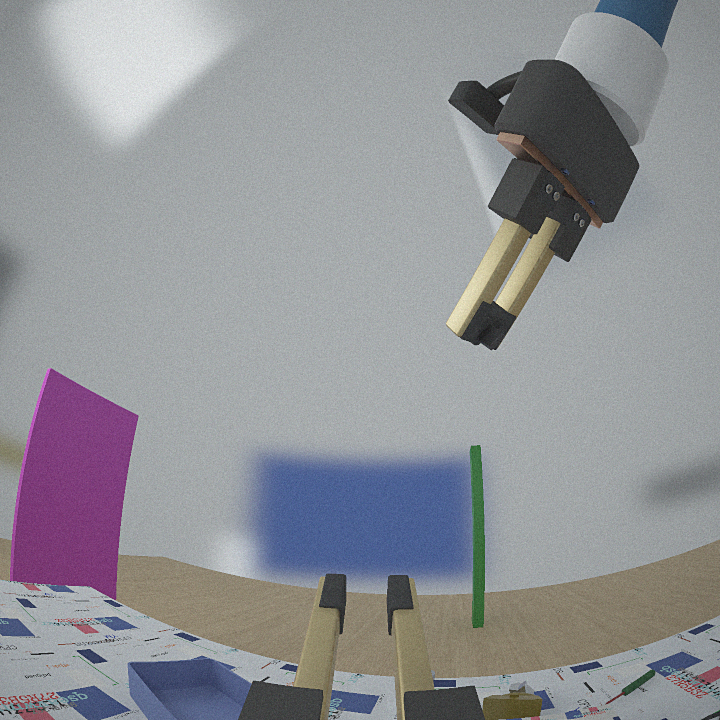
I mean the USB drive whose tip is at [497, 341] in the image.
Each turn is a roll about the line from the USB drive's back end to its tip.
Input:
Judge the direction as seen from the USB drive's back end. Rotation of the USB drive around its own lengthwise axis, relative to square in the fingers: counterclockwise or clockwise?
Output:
counterclockwise

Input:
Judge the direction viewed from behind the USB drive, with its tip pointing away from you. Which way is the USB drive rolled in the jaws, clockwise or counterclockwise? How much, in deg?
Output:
counterclockwise, 30°
